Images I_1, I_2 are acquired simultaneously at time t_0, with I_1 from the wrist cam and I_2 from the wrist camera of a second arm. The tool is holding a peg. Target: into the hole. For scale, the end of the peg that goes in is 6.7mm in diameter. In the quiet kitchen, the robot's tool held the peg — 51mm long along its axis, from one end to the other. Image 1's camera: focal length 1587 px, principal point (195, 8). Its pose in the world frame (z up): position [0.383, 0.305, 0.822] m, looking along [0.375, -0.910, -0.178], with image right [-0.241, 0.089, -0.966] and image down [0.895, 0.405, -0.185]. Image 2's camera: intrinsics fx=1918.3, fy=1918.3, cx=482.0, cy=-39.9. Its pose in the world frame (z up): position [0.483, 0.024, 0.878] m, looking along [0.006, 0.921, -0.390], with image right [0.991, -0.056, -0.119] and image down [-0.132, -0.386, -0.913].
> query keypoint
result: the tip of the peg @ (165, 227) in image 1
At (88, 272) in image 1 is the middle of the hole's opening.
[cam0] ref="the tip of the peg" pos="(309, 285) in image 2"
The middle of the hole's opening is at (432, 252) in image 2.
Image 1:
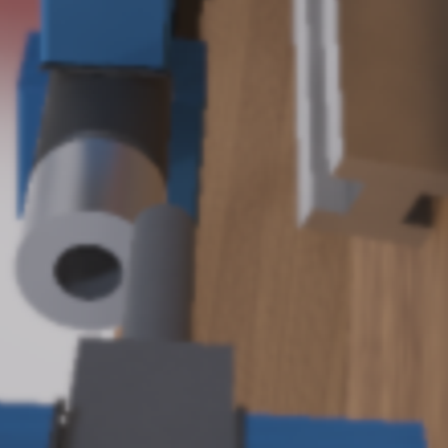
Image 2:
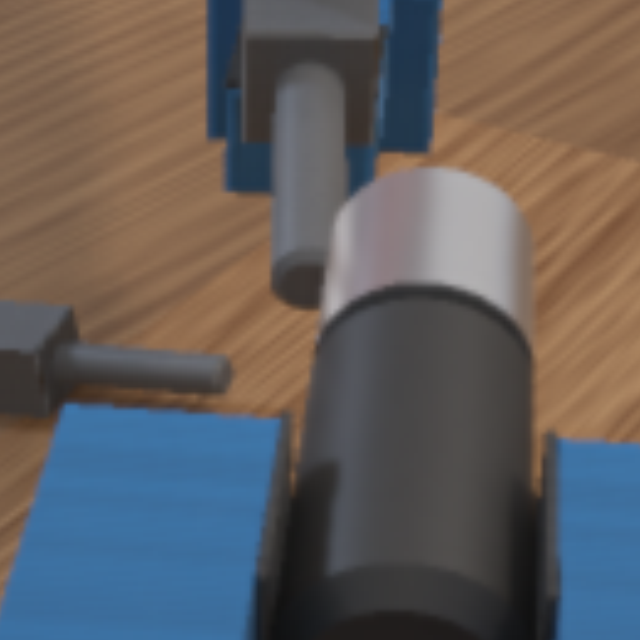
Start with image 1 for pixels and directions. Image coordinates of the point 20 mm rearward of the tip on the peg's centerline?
(157, 336)
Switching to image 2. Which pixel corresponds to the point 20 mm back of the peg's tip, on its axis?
(309, 149)
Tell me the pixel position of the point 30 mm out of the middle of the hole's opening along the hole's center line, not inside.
(446, 58)
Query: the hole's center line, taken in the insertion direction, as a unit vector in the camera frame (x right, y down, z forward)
[-0.02, 0.47, -0.88]
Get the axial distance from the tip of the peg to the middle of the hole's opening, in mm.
5.0
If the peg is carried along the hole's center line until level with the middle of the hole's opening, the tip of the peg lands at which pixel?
(303, 323)
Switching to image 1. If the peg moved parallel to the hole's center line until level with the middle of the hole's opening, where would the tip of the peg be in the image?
(166, 200)
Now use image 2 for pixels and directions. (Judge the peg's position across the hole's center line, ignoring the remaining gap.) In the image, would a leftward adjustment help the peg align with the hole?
No
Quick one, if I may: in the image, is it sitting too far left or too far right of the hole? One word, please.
left
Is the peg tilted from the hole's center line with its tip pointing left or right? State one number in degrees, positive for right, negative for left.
6
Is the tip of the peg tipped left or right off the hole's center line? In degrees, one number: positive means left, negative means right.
-6
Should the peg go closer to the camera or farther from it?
Closer
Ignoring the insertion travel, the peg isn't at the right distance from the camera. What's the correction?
Bring it closer to the camera.
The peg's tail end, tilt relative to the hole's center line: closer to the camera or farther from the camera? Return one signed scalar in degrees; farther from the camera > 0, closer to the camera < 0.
0
